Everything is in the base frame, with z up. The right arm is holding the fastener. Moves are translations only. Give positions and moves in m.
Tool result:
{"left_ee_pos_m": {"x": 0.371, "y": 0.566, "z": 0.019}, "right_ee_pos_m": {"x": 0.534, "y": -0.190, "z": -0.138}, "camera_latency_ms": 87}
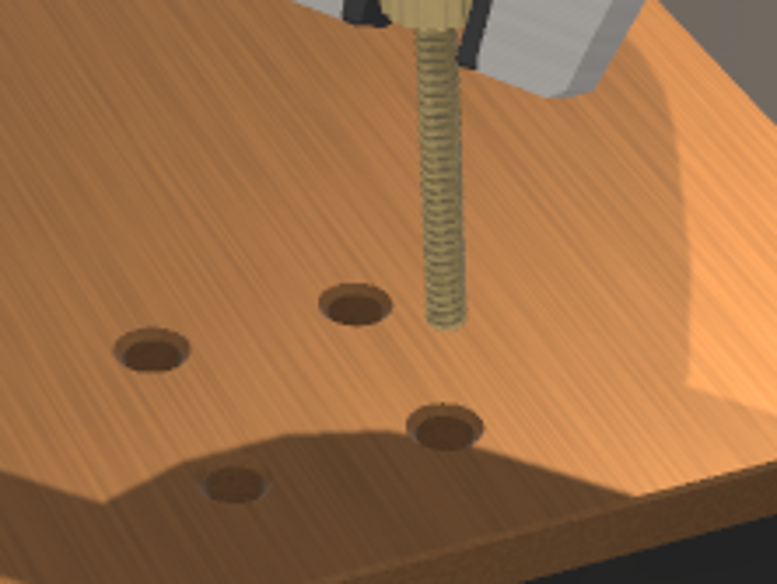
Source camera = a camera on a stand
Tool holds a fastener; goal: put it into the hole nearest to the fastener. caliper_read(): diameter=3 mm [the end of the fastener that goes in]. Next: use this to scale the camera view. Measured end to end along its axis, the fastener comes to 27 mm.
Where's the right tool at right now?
{"x": 0.534, "y": -0.190, "z": -0.138}
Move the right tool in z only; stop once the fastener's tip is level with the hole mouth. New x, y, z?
{"x": 0.534, "y": -0.190, "z": -0.148}
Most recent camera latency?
87 ms
